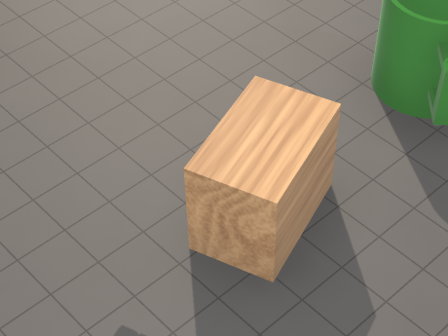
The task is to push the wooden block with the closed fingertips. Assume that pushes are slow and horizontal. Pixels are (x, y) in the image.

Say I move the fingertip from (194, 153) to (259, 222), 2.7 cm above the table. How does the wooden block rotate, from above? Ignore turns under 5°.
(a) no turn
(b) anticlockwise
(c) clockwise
b
